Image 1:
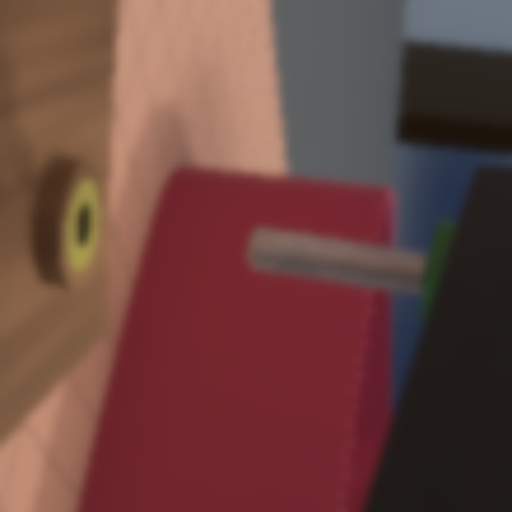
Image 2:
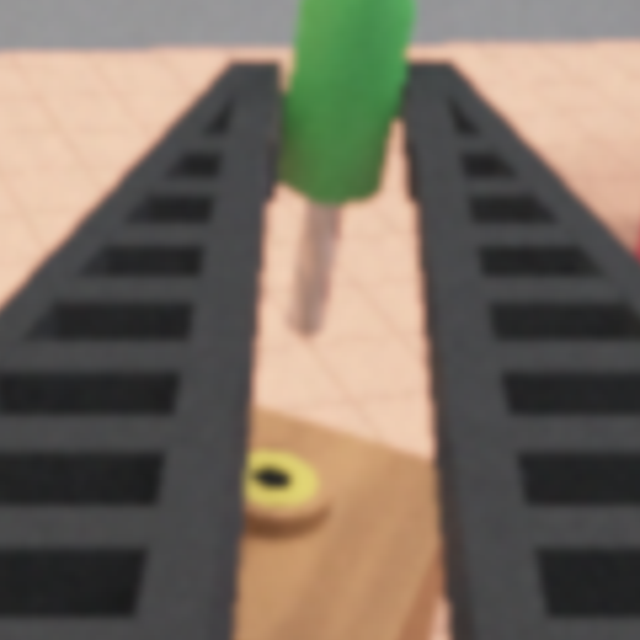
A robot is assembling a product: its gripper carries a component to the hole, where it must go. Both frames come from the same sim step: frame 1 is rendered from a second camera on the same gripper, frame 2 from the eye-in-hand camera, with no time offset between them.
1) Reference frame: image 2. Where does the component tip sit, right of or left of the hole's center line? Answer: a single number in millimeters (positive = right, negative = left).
+0.7
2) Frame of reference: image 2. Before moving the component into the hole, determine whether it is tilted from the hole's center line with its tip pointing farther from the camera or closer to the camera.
farther
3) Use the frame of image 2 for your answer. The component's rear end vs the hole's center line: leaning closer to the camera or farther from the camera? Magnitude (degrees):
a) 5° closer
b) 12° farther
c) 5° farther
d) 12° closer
a
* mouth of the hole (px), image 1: (83, 225)
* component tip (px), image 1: (251, 248)
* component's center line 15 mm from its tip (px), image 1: (400, 270)
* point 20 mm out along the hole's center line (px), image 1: (275, 247)
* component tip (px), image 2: (304, 330)
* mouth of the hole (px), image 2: (272, 478)
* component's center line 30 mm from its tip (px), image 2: (347, 67)
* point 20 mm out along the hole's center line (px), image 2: (300, 311)
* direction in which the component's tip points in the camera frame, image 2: [-0.15, 0.89, 0.43]
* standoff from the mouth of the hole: 17.5 mm
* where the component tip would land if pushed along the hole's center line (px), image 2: (279, 475)
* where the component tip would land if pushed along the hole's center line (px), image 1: (85, 228)
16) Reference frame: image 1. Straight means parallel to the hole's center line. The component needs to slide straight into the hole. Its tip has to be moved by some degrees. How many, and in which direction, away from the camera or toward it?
4 degrees, toward the camera.
